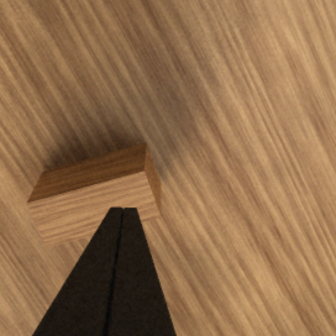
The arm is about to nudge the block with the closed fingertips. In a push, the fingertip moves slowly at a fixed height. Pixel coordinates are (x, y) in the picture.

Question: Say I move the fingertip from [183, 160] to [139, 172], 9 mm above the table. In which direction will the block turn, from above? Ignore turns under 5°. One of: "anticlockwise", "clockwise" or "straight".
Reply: straight
